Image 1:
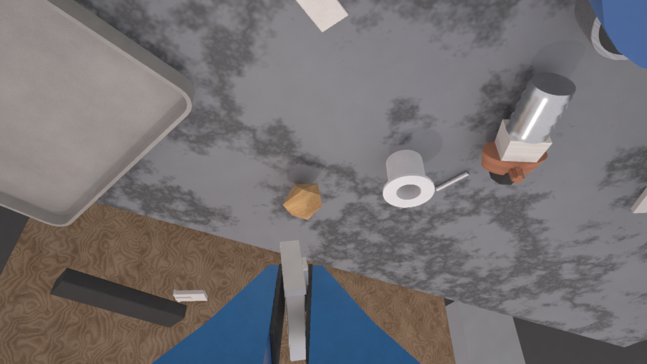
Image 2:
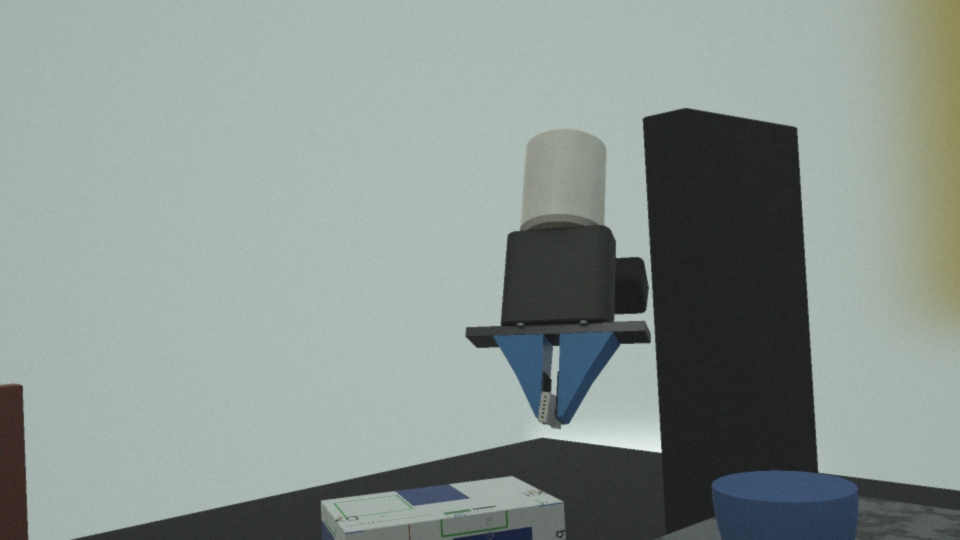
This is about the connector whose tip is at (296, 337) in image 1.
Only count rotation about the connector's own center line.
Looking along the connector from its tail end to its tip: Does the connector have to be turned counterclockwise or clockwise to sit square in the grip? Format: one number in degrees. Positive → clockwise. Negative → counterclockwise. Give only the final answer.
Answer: 8
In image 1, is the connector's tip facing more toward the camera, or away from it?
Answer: Away
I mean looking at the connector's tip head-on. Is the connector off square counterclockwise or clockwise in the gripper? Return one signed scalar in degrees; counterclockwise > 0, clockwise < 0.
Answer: -8
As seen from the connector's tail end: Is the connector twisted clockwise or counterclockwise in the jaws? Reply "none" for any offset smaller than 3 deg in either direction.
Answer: Counterclockwise
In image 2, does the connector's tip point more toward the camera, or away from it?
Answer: Toward
